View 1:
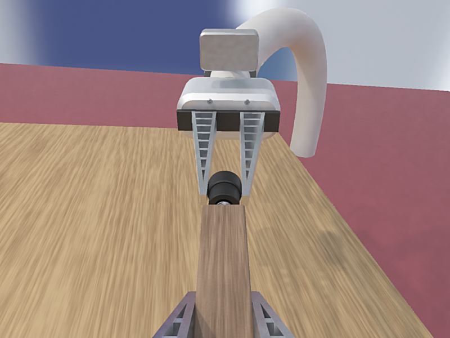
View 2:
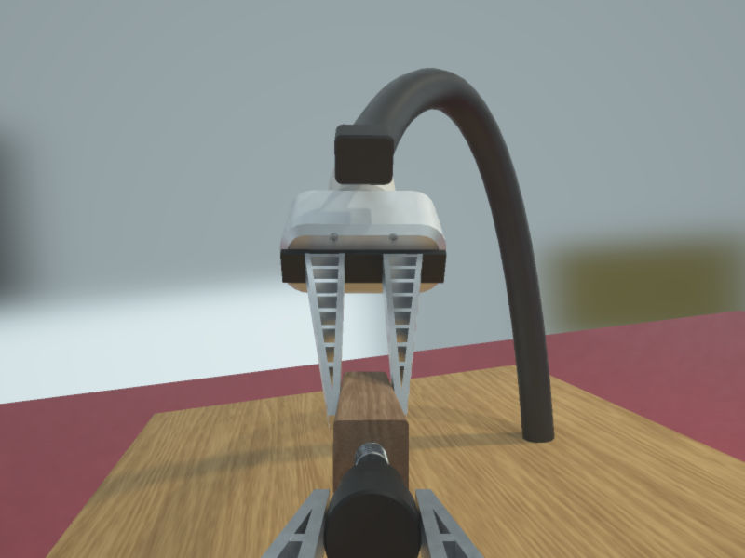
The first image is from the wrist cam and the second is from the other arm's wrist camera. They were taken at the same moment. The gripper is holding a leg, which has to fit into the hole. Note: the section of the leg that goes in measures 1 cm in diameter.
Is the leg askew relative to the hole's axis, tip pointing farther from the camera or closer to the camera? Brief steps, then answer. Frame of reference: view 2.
Tip at [372, 469]
50 mm back along its center line: [368, 425]
If it were straight, that would be at [372, 421]
The difference has a component of 4.2 px farther from the camera
At about 2.69 px/mm, that's 4.2 / 2.69 = 1.6 mm
Its tail end leans asin(1.6 / 50) = 2° that way, so its tip points closer to the camera
Final answer: Closer

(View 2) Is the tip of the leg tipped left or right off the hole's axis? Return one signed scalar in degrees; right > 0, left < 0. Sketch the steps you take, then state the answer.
Tip at [372, 469]
50 mm back along its center line: [368, 425]
If it were straight, that would be at [372, 421]
The difference has a component of 4.2 px left
At about 2.69 px/mm, that's 4.2 / 2.69 = 1.6 mm
Its tail end leans asin(1.6 / 50) = 2° that way, so its tip points right
Final answer: 2

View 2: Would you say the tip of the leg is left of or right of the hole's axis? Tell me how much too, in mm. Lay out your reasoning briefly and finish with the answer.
Tip at [372, 469], hole at [372, 495]
Gap along the axis ≈ 6.7 mm
Pushed straight in, it lands at [372, 478]
Its miss has a component of 0.3 px left
Scale that way ≈ 3.77 px/mm
Offset = 0.3 / 3.77 = 0.1 mm
Final answer: Left, 0.1 mm

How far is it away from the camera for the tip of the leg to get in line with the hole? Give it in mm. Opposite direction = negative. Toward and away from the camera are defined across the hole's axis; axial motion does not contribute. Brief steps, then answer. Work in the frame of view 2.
View 2: tip at [372, 469], hole at [372, 495]
View 1: tip at [223, 207], hole at [223, 206]
Let g be the gap along the axis, d the offset away from view 2's camera, and s the offset to the right in view 2
s ≈ -0.1 mm
In view 2 it looks 6.7 mm out along the axis: 0.38 g - 0.93 d = 6.7
In view 1 it looks 0.7 mm out along the axis: 0.62 g + 0.78 d + 0.03 s = 0.7
Solving: g = 6.7 mm, d = -4.5 mm
Final answer: 4.5
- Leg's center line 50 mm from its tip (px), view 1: [223, 281]
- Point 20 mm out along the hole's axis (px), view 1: [222, 229]
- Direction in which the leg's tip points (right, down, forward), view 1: [0.00, -0.55, 0.83]
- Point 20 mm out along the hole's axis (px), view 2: [372, 468]
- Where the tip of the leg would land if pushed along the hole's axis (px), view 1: [224, 200]

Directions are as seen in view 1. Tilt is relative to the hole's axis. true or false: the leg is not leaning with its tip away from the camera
true

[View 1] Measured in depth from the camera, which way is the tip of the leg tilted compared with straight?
Toward the camera
